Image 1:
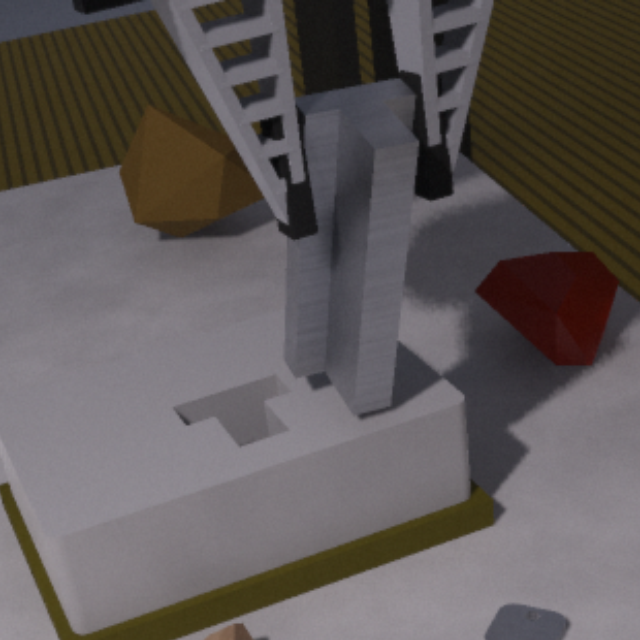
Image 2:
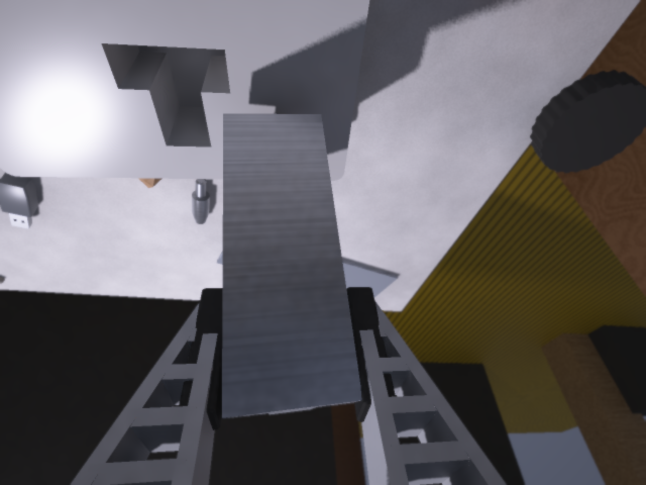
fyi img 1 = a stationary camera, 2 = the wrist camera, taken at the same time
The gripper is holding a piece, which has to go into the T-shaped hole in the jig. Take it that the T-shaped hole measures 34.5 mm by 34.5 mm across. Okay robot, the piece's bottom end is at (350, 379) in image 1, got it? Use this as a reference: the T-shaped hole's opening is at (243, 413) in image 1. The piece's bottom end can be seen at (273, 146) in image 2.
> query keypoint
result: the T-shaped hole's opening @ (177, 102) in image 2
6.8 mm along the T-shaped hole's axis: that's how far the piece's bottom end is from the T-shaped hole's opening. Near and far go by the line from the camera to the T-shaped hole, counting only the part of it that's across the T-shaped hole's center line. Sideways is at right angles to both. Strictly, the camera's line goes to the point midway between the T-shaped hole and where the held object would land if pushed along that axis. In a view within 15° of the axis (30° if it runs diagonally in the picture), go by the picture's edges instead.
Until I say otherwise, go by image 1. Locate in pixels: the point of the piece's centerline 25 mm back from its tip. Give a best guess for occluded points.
(356, 310)
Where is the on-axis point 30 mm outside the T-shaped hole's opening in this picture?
(228, 323)
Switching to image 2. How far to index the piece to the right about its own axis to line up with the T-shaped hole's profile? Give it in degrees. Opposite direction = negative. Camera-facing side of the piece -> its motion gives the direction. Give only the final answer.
-1
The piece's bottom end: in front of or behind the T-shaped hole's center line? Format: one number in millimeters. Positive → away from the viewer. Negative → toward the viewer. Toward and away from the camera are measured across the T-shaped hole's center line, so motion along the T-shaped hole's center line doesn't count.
+3
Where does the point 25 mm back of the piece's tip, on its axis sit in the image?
(277, 208)
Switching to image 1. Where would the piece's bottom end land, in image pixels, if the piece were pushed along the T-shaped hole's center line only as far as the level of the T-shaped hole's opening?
(353, 398)
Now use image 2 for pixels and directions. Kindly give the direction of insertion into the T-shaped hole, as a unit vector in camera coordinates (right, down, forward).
[-0.07, -0.77, 0.63]
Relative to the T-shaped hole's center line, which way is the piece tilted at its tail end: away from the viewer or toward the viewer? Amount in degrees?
13 degrees away
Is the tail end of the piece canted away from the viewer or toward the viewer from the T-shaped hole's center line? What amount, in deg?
13 degrees away
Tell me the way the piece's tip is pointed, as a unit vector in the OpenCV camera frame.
[-0.12, -0.90, 0.42]
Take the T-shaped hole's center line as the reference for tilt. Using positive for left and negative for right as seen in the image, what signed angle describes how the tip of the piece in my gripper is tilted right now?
7°
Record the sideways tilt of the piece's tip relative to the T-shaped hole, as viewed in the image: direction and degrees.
Left, 7°
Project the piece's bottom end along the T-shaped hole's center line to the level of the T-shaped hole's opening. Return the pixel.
(273, 135)
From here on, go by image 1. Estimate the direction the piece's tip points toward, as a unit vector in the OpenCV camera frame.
[0.01, 0.70, 0.71]
